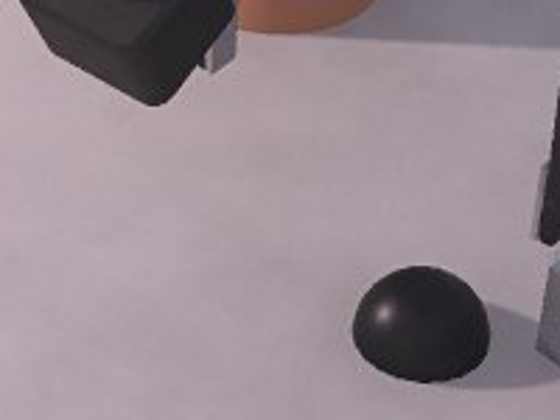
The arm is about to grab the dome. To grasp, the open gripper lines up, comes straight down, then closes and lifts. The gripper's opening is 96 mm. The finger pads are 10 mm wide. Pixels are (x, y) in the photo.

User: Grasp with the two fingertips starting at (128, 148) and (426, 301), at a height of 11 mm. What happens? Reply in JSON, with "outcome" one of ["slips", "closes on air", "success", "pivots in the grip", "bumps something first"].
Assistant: {"outcome": "bumps something first"}
